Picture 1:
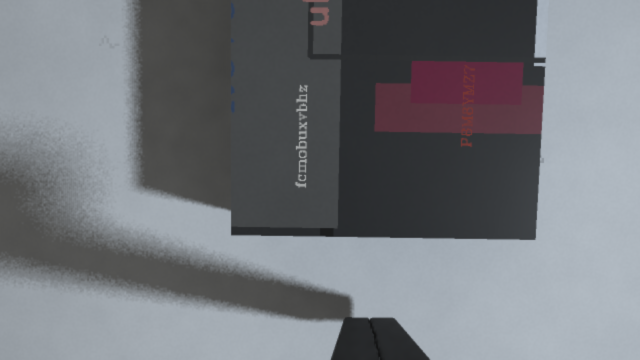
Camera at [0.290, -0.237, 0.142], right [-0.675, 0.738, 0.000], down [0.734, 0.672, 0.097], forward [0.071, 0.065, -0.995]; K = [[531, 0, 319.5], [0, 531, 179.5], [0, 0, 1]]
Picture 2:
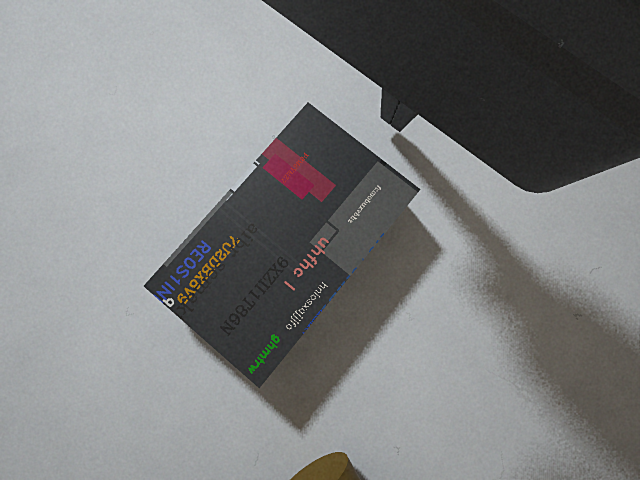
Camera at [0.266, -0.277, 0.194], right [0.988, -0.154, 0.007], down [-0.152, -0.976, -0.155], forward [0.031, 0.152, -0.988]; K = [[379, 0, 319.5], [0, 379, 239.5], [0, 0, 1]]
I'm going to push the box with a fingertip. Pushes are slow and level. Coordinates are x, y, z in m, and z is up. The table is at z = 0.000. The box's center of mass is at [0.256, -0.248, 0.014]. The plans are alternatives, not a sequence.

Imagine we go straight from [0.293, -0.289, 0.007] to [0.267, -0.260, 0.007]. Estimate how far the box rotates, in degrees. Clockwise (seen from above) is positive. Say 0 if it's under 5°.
0

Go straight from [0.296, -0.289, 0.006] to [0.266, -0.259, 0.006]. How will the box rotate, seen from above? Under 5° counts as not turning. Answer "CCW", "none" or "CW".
none

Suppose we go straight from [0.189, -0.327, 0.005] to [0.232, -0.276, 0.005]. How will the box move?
It slides along with almost no turn.

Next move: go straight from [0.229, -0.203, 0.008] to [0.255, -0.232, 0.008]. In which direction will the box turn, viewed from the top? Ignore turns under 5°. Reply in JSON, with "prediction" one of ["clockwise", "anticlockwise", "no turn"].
{"prediction": "clockwise"}

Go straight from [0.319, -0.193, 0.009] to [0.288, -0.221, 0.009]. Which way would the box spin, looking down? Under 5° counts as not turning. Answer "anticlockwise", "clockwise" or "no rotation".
no rotation

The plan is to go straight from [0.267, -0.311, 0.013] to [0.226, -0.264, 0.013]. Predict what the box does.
It slides, and turns clockwise by about 35° (seen from above).

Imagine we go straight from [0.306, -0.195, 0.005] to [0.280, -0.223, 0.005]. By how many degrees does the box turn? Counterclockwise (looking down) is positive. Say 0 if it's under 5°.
0
